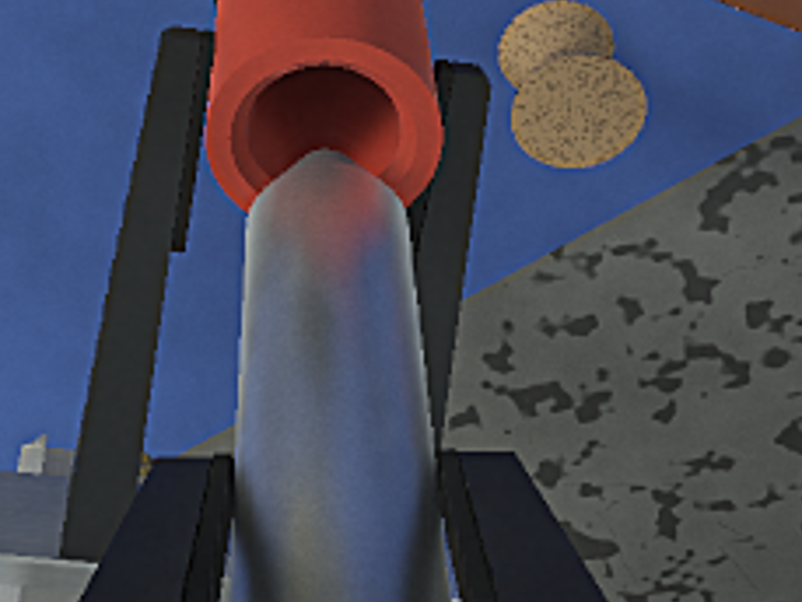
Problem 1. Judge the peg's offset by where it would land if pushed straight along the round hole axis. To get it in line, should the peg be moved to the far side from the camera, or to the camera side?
To the camera side, 4 mm.
